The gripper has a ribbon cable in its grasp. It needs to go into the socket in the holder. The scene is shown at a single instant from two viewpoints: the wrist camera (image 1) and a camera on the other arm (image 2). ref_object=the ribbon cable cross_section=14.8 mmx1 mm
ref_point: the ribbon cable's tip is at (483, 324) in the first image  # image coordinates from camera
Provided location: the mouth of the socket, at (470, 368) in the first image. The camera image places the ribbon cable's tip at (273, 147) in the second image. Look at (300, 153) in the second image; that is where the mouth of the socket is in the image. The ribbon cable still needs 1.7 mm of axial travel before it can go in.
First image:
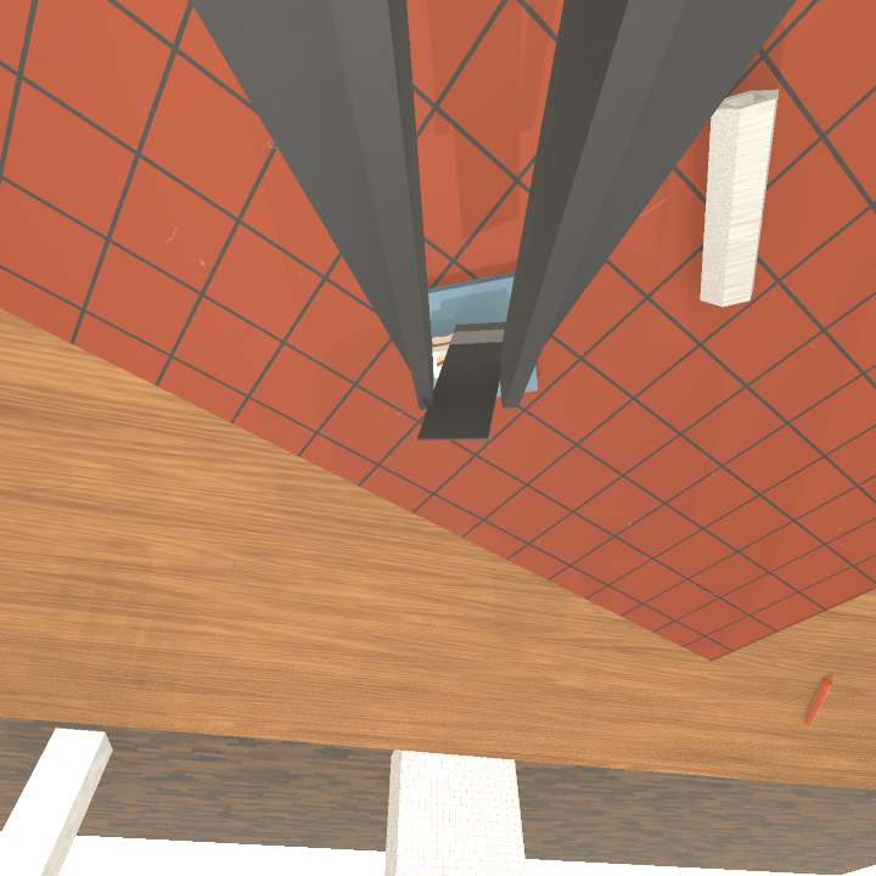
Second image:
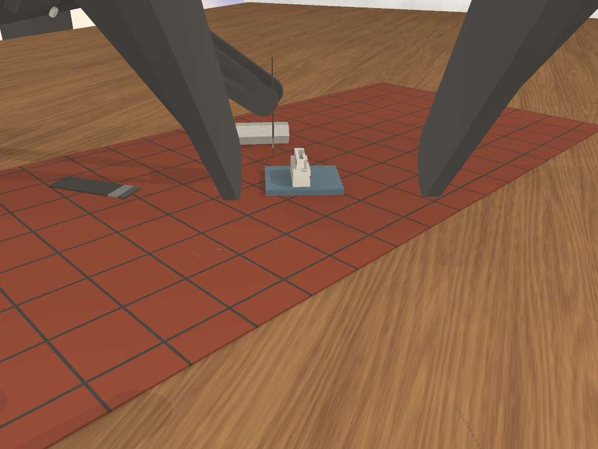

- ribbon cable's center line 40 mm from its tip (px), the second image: (272, 76)
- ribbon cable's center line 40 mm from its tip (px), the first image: (457, 418)
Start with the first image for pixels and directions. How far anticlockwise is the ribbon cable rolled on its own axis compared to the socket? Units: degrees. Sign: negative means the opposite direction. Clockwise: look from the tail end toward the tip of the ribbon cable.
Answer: -2
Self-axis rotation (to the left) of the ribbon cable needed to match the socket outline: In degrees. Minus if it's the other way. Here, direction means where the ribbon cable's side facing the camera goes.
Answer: 2
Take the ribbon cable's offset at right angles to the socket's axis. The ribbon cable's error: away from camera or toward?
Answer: Toward the camera.
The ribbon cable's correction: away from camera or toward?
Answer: Away from the camera.
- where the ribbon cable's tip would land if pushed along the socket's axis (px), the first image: (482, 321)
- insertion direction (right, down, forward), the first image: [-0.01, -0.65, 0.76]
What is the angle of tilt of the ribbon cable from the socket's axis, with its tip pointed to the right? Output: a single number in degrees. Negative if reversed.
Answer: 12
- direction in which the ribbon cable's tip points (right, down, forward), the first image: [0.20, -0.66, 0.73]
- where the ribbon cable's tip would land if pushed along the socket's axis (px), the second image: (273, 150)
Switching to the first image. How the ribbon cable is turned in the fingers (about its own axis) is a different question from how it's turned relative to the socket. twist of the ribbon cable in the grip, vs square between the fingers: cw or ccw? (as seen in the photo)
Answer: ccw
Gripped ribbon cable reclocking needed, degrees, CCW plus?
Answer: -8°
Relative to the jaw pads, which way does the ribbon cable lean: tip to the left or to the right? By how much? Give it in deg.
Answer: right, 11°
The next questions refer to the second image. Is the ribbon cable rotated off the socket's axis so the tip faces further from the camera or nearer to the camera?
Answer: further
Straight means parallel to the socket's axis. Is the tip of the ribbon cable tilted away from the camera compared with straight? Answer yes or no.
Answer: yes
